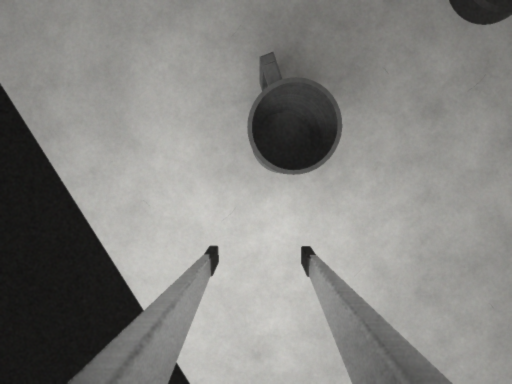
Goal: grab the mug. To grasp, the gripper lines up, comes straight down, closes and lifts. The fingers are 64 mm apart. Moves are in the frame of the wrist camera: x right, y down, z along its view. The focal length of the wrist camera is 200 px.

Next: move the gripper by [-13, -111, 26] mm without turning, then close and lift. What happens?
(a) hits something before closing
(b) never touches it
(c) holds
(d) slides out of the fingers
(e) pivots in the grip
c

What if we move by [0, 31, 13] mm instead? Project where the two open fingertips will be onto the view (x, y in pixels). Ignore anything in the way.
[221, 286] and [297, 286]

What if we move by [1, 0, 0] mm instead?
[220, 254] and [302, 254]

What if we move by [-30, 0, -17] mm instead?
[170, 261] and [262, 262]

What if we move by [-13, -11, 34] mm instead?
[211, 231] and [279, 231]
